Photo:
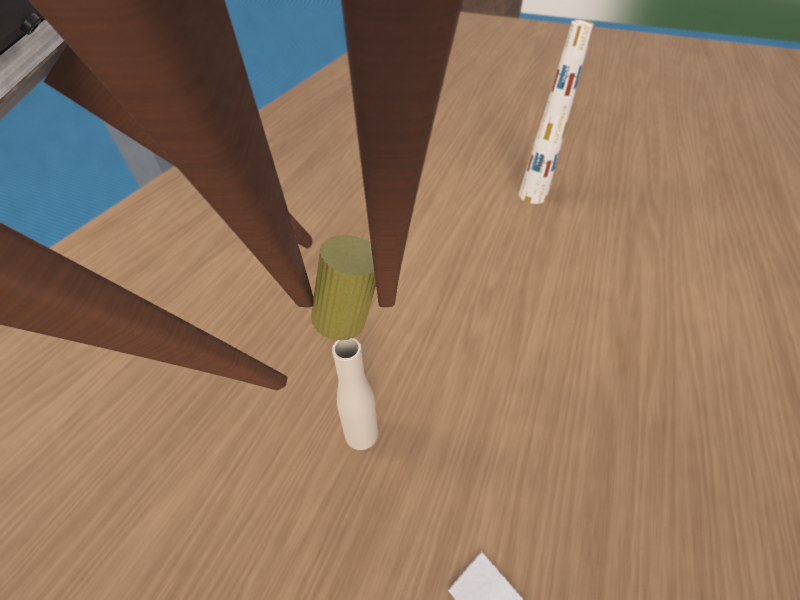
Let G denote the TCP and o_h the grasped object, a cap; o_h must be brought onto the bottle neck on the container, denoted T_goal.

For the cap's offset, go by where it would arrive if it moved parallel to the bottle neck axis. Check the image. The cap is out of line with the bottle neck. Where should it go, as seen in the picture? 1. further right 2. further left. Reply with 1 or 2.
1
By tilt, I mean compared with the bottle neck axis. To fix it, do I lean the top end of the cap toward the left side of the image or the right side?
Left side
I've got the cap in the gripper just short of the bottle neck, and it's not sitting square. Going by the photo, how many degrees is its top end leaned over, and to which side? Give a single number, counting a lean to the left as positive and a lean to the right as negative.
-14.6°
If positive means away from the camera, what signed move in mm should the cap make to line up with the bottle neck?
+6 mm
